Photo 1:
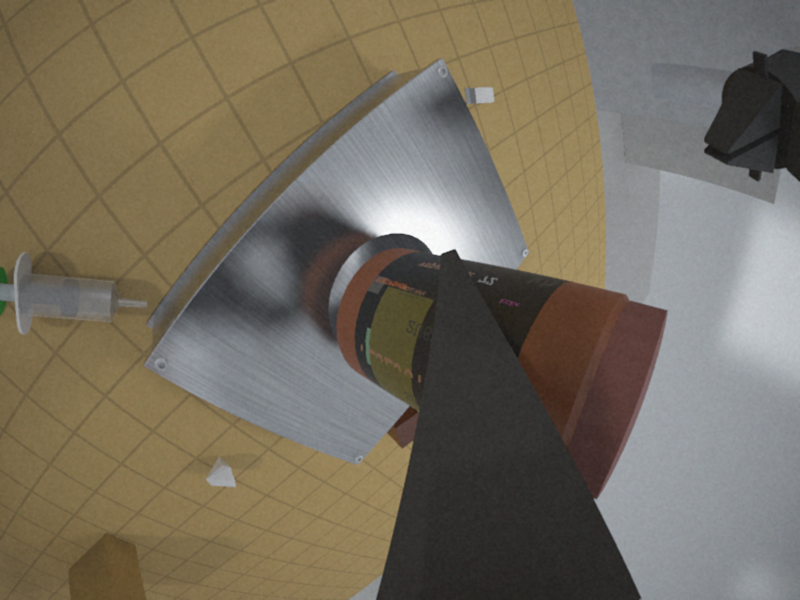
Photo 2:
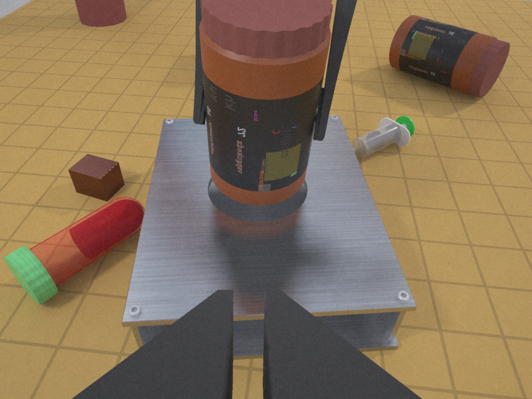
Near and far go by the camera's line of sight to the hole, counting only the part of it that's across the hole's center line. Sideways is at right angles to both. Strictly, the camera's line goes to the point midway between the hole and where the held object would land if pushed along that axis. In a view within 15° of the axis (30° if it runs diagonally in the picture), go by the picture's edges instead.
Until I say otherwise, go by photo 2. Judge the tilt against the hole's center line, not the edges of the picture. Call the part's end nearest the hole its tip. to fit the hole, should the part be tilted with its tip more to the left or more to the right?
right
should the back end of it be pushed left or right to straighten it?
left
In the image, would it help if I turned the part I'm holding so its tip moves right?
Yes
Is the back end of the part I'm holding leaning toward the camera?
Yes.
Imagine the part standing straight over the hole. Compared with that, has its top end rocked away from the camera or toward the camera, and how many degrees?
Toward the camera, 9 degrees.
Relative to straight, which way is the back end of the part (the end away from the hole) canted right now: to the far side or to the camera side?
Camera side
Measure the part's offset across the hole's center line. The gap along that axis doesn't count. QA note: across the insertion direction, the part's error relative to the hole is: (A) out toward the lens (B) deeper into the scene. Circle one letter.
B
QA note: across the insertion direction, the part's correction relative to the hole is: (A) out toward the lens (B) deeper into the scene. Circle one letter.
A
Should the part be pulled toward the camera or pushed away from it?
pulled
